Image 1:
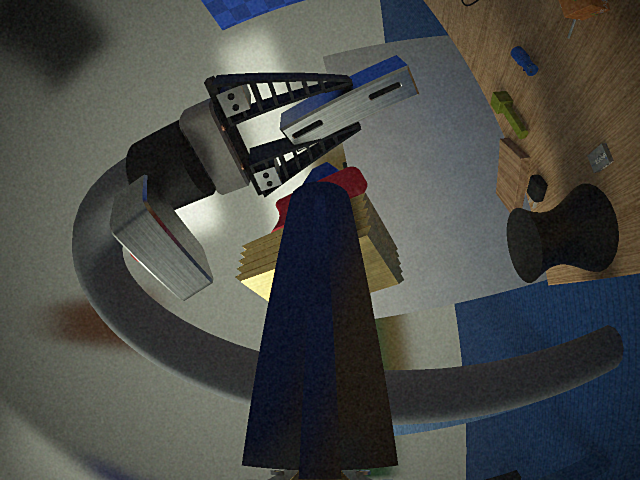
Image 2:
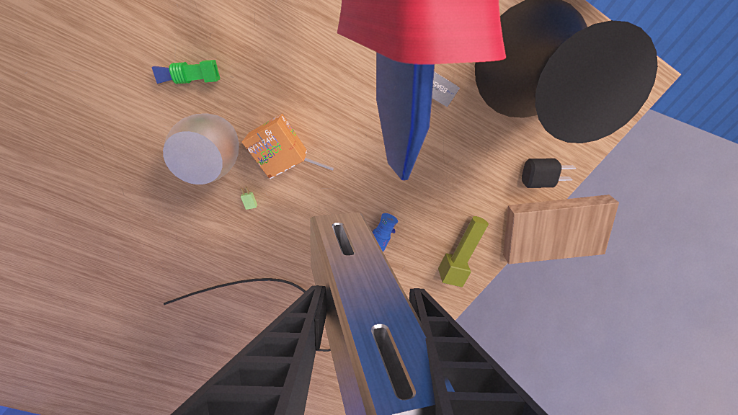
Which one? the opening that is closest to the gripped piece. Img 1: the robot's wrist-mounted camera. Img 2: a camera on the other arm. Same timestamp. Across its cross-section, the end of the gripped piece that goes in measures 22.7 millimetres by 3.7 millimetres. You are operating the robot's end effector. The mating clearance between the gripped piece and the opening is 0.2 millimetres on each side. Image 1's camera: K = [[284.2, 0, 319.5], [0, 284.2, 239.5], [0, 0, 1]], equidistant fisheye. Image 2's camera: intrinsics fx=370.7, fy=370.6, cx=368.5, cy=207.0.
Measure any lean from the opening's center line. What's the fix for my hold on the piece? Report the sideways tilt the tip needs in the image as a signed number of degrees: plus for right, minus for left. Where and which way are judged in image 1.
-4°

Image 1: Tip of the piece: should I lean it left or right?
Left.

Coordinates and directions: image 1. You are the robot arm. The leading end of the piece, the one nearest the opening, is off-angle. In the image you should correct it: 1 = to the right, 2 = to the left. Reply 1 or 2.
2

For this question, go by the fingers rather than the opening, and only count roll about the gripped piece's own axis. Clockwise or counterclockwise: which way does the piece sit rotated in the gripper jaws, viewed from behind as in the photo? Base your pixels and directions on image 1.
Counterclockwise

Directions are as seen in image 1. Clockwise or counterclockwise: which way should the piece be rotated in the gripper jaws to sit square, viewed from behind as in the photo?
Clockwise

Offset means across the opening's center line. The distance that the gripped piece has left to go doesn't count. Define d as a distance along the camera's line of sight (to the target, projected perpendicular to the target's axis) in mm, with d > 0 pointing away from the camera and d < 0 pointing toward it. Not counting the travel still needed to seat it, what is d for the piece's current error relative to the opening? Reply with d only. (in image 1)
-4.2

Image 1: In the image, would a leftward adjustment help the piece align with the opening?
Yes

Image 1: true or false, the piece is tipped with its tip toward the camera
false

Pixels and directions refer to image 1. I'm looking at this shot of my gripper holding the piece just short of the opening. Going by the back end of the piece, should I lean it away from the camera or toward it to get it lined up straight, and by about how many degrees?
Away from the camera, 3°
